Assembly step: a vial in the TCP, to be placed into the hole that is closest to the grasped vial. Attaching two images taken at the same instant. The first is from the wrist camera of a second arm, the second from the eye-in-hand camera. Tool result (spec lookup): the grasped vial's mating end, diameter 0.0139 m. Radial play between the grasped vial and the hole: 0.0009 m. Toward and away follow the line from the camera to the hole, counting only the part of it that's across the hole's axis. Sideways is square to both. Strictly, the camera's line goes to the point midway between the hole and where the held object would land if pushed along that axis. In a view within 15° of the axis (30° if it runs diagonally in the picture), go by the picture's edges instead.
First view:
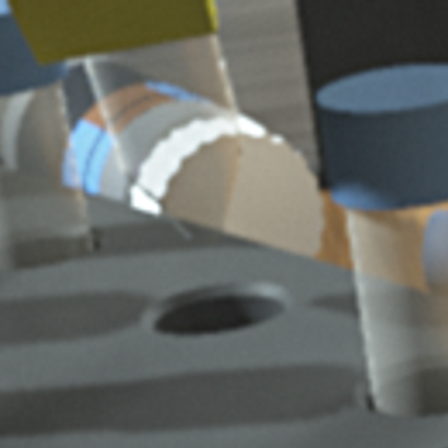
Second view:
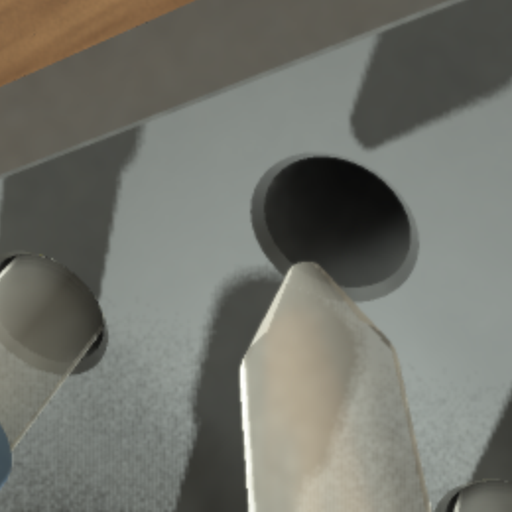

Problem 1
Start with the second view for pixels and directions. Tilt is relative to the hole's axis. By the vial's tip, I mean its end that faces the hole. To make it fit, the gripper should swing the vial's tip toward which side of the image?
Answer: Right
